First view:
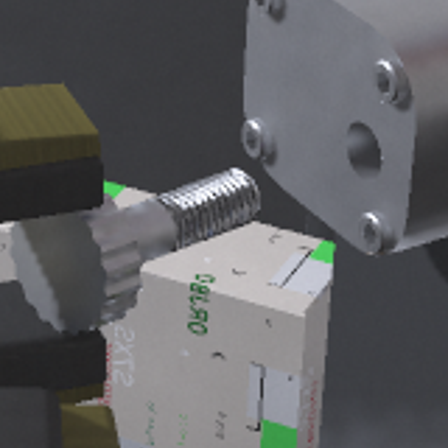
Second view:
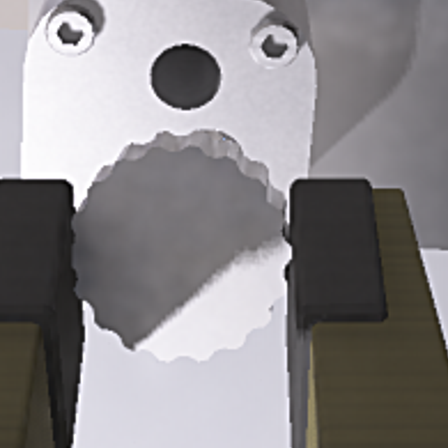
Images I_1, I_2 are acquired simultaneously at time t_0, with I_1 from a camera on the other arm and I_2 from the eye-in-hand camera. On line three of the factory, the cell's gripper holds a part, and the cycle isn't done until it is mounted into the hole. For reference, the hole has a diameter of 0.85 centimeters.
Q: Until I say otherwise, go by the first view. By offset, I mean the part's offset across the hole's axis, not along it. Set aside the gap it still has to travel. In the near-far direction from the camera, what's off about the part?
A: It's too far from the camera.

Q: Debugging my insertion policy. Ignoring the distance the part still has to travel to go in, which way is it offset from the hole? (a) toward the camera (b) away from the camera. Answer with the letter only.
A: b

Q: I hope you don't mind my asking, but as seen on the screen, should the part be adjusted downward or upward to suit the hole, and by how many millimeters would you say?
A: Upward, 1.4 mm

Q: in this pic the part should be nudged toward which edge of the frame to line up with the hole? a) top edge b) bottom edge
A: a

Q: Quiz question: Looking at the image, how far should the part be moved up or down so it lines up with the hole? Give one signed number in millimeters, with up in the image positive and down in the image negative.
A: +1.4 mm

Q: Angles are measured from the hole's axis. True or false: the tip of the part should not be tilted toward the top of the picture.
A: True

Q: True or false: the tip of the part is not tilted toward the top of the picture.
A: False

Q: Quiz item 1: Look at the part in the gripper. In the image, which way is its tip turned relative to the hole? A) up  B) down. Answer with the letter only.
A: A

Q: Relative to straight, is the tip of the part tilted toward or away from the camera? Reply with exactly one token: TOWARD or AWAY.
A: AWAY
